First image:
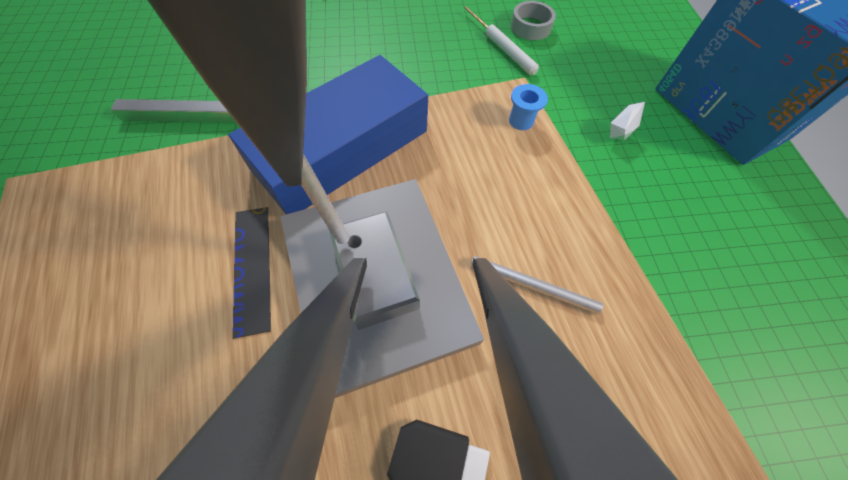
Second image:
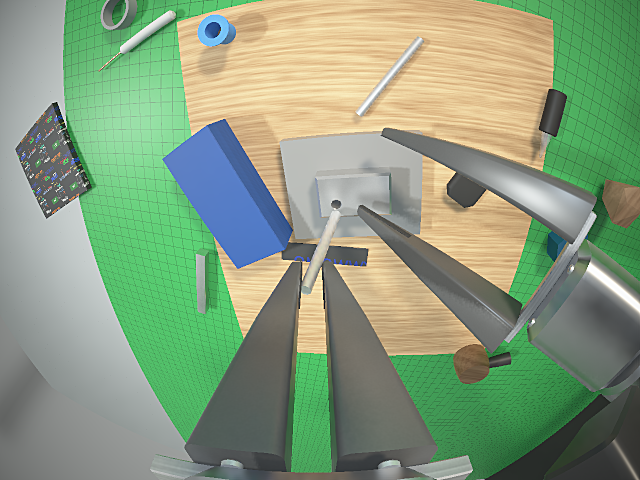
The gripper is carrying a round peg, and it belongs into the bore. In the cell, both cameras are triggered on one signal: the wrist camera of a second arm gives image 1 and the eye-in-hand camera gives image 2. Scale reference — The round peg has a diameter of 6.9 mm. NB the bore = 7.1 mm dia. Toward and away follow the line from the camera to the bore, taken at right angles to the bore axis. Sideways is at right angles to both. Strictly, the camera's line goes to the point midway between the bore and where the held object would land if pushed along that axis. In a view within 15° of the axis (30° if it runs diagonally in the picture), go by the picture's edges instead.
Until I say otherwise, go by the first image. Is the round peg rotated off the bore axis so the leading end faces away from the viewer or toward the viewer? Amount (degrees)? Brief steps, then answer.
Leading end at (342, 238)
30 mm back along its center line: (319, 199)
If it were straight, that would be at (331, 205)
The difference has a component of 10.1 px away from the viewer
At about 1.94 px/mm, that's 10.1 / 1.94 = 5.2 mm
Its rear end leans asin(5.2 / 30) = 10° that way, so its leading end points toward the viewer
Answer: 10 deg toward

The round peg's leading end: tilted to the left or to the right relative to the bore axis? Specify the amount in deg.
7 deg right

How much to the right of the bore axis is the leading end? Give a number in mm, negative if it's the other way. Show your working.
Leading end at (342, 238), bore at (354, 241)
Gap along the axis ≈ 6.3 mm
Pushed straight in, it lands at (345, 244)
Its miss has a component of 9.7 px to the left
Scale that way ≈ 2.0 px/mm
Offset = 9.7 / 2.0 = 4.8 mm
Answer: -4.8
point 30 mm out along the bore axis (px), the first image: (344, 210)
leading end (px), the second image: (336, 214)
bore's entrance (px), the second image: (336, 204)
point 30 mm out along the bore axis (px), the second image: (333, 223)
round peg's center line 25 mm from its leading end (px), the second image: (327, 235)
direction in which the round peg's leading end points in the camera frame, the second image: [0.27, -0.62, 0.73]
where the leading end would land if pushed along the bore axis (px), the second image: (336, 210)

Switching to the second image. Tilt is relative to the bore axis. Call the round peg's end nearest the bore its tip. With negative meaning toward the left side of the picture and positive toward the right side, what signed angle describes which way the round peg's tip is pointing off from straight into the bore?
+8°

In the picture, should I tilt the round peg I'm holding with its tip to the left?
Yes

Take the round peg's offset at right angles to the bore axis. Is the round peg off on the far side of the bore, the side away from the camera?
Yes
